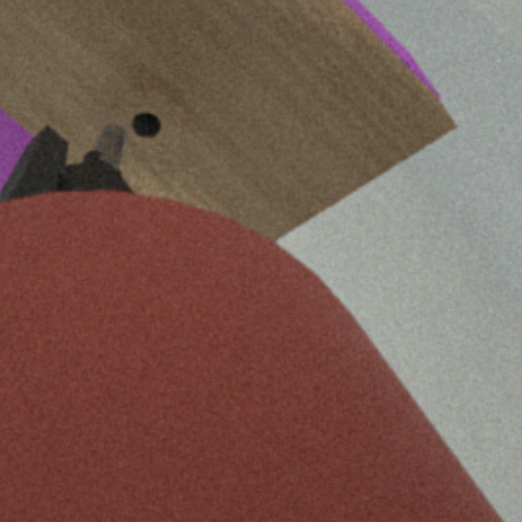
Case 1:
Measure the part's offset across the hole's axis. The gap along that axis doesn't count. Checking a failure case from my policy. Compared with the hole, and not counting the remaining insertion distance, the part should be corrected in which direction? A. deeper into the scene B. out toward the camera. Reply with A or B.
B
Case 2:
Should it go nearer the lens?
Yes
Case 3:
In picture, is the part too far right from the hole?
No
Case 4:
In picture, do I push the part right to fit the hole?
Yes
